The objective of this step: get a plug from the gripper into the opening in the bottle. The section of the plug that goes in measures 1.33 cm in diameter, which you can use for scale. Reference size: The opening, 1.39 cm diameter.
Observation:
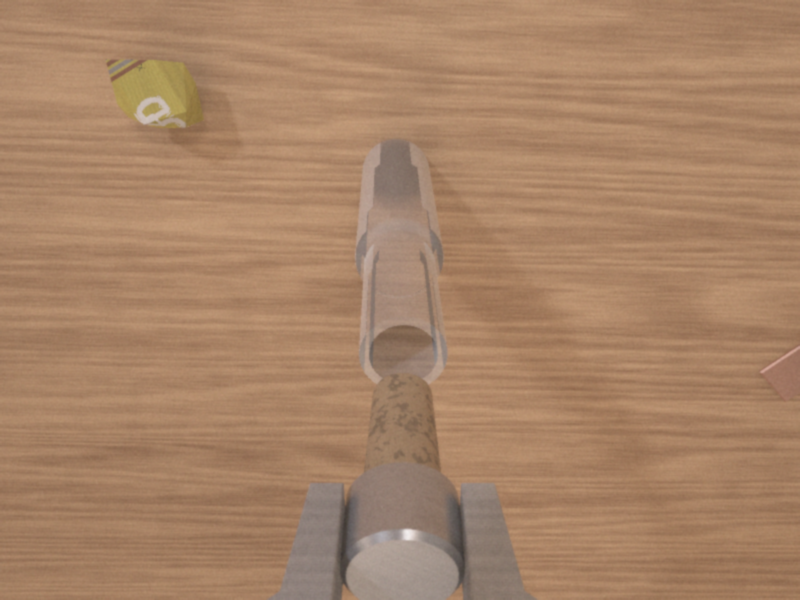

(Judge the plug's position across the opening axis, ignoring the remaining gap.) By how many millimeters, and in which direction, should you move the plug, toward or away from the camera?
5.4 mm toward the camera
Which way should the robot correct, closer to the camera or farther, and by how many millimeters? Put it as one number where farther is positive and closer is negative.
-5.4 mm
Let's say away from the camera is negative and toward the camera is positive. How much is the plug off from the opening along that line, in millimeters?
-5.4 mm
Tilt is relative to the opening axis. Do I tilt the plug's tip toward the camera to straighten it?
No.
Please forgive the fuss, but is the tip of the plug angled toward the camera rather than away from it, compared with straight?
Yes
